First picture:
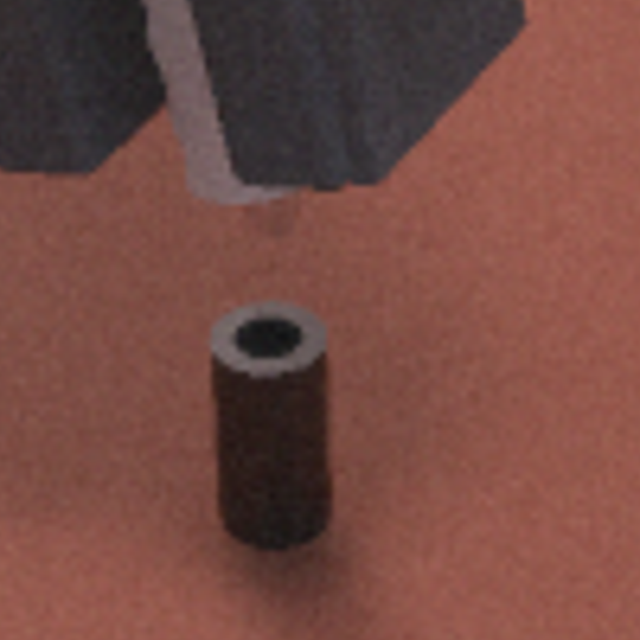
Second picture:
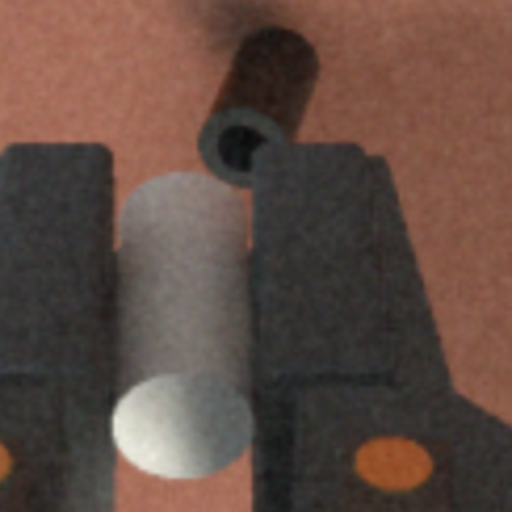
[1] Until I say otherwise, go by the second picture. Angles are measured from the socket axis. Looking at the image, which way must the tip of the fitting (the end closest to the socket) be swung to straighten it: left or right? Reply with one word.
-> right

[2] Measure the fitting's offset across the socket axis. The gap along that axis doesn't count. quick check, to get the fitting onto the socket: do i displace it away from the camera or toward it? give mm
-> away from the camera, 1.4 mm

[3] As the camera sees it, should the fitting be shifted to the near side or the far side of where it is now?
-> the far side

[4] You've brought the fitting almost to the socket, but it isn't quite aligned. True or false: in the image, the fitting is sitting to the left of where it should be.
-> True

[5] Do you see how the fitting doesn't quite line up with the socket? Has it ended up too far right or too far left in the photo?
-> It's ended up too far left.
